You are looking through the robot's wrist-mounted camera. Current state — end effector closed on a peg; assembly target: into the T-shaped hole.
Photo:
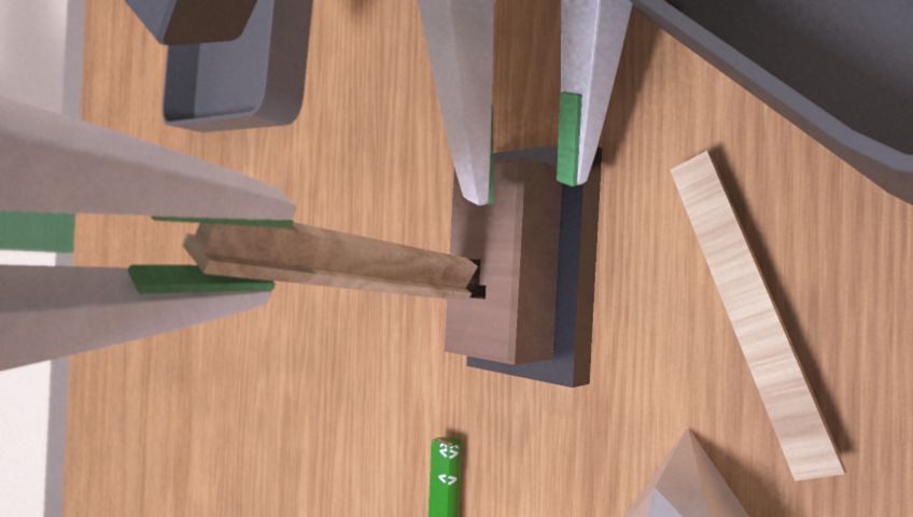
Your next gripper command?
Tilt the peg's tail end 4° toward the bottom of the picture and 5° further from the camera, pivoting on its tip. Twist it 29° anticlockwise, as seen from its tail end. Shift the peg 0.7 mm further from the camera. Then guide it straight in.
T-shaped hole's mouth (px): [471, 278]
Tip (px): [463, 277]
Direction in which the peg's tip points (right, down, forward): [0.60, 0.11, 0.79]
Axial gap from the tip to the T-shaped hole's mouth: 4.8 mm
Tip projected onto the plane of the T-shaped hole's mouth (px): [473, 277]
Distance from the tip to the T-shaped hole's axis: 0.8 mm
